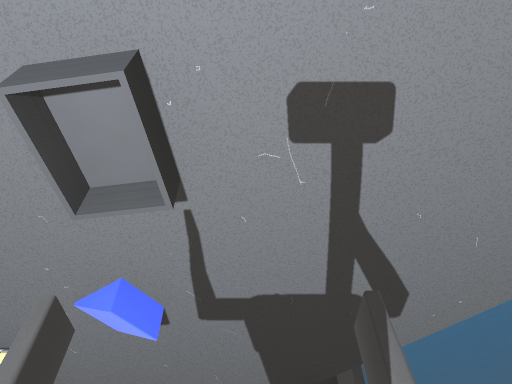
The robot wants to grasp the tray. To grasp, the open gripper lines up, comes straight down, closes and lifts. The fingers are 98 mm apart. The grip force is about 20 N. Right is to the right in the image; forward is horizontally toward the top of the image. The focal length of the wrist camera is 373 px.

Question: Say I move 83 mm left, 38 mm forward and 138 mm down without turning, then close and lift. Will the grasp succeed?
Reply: Yes.

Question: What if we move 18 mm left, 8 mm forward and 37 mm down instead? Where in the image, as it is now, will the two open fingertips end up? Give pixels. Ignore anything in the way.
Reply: [50, 221] and [296, 219]

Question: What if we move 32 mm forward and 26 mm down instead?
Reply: [65, 192] and [357, 189]

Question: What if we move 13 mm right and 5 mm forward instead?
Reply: [101, 304] and [400, 300]
